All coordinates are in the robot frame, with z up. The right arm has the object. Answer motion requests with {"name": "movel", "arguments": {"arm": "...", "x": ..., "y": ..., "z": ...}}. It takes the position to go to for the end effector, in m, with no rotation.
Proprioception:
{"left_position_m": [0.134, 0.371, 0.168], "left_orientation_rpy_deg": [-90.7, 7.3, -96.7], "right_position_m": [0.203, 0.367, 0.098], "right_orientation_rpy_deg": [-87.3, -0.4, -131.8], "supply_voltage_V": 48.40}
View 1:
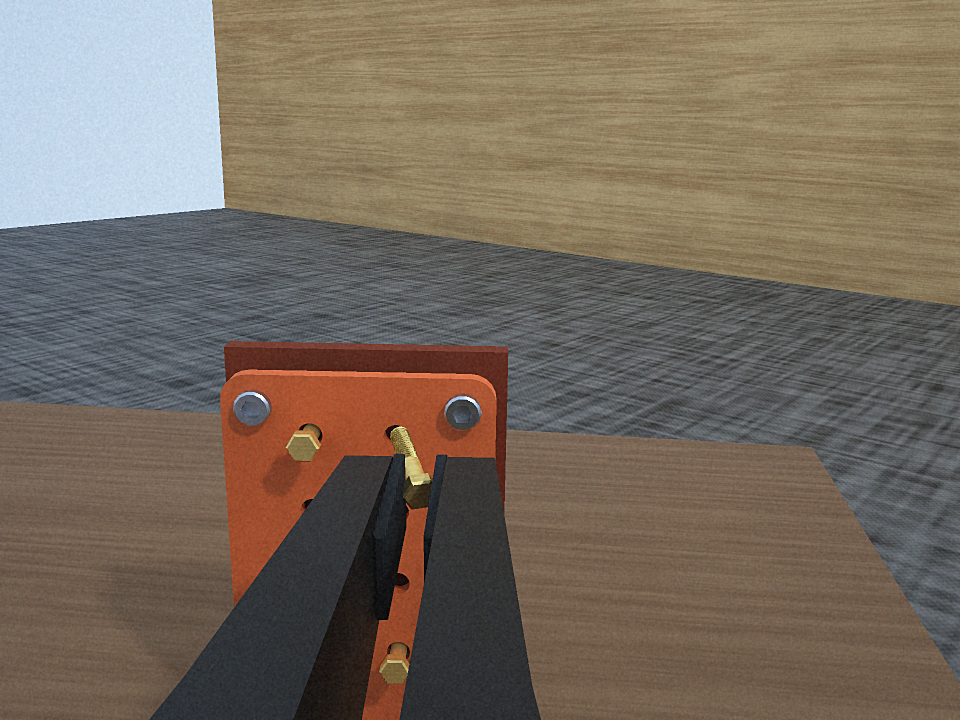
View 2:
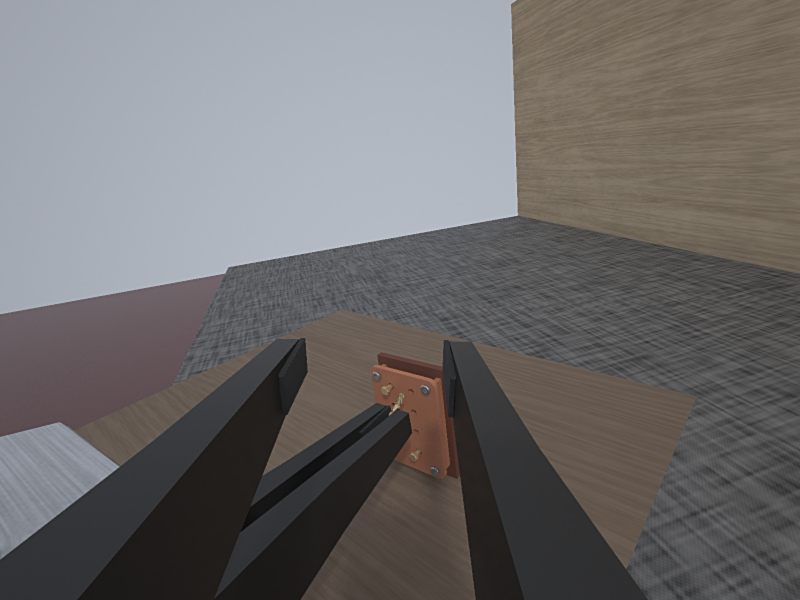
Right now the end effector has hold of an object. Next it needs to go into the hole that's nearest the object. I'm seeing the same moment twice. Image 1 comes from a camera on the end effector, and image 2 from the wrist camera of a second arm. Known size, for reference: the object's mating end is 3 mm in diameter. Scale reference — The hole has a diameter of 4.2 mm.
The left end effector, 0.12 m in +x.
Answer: {"name": "movel", "arguments": {"arm": "left", "x": 0.254, "y": 0.371, "z": 0.168}}
